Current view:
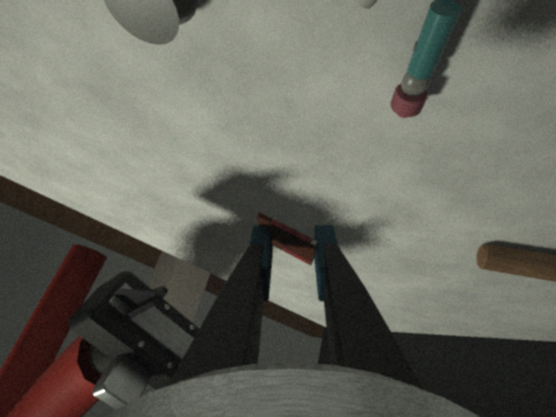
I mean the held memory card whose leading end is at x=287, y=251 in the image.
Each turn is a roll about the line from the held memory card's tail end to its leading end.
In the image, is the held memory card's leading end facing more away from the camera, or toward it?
away
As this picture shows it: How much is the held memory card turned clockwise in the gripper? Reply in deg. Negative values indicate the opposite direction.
28
